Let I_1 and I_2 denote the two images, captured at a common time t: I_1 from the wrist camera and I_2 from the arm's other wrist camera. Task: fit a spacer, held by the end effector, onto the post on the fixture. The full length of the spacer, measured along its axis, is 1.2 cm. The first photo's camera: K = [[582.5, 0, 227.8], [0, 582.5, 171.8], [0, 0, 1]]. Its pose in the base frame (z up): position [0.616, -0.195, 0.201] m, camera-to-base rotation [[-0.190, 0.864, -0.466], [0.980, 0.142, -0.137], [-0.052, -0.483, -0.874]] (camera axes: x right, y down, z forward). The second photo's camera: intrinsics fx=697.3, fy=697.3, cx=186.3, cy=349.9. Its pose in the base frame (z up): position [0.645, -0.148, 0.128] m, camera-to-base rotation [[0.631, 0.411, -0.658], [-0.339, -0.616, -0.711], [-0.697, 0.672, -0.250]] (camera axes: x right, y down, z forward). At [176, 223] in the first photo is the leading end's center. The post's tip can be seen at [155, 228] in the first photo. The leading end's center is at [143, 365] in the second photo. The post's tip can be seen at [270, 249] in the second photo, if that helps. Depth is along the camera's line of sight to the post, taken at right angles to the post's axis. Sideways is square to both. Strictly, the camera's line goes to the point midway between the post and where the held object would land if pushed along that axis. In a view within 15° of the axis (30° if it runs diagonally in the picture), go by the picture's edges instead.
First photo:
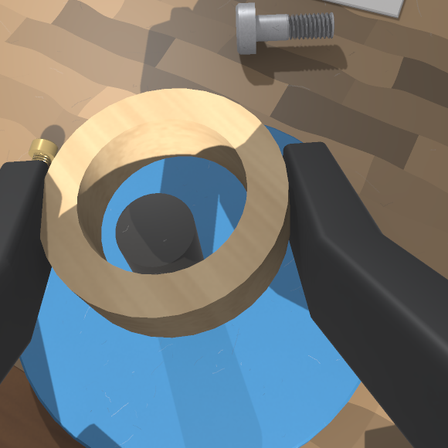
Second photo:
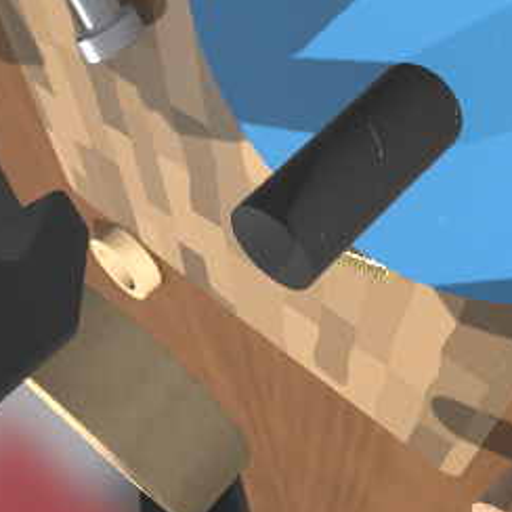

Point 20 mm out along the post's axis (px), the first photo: [139, 190]
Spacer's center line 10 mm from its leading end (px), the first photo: [164, 197]
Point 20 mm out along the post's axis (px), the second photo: [190, 324]
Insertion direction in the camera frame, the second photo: [0.70, -0.67, 0.25]
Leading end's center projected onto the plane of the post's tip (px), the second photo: [303, 213]
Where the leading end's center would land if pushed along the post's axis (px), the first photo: [196, 284]
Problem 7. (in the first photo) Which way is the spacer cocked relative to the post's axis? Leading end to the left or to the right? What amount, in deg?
4 degrees right
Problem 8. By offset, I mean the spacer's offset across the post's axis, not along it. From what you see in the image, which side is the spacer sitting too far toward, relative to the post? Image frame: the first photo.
The right
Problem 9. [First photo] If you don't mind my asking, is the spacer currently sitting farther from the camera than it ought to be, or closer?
closer
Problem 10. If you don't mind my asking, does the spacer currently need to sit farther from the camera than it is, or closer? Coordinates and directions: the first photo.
farther
